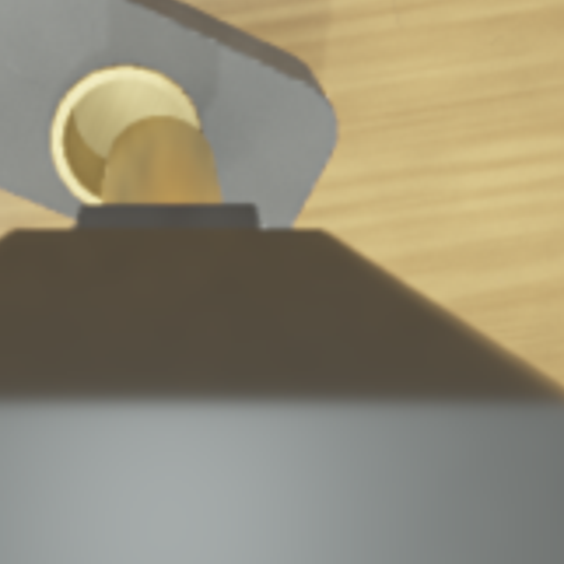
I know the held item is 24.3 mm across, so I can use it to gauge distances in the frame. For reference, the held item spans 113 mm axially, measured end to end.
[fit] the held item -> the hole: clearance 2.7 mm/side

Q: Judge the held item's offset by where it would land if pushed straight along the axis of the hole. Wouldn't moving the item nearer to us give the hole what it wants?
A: Yes

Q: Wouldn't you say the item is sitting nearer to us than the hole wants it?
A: No

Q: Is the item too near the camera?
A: No

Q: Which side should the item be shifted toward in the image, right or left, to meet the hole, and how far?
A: Left, 8 mm
